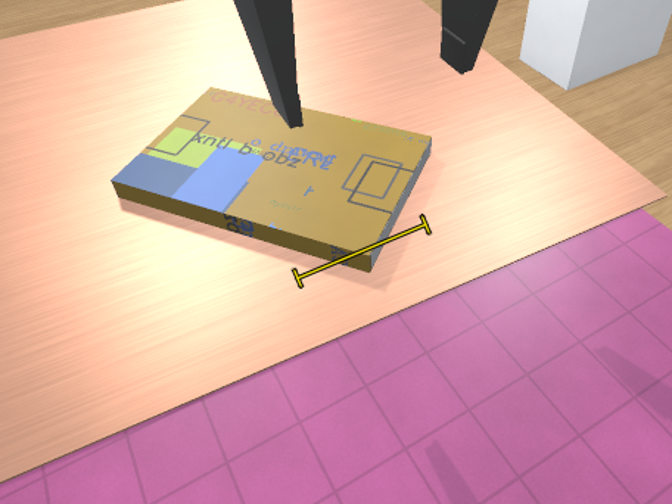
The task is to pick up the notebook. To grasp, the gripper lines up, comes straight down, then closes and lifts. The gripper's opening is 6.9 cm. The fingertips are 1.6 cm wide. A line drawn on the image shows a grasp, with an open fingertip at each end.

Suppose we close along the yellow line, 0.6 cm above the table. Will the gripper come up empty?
Yes.
